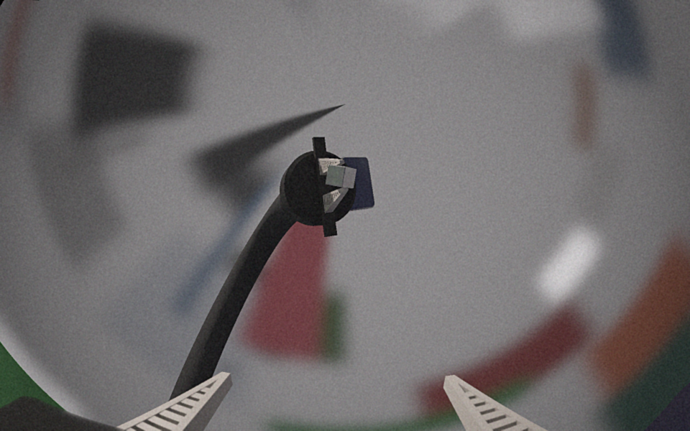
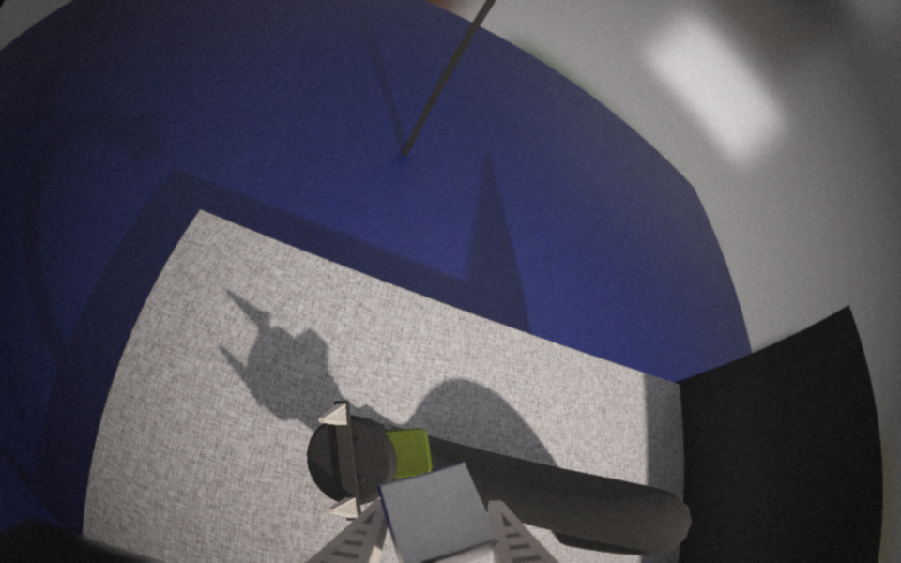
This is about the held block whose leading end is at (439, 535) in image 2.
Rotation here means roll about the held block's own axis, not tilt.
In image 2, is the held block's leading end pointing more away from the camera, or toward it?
Away
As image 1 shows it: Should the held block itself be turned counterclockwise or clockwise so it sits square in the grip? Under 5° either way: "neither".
Counterclockwise
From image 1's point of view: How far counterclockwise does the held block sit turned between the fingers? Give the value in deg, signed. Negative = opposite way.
-19
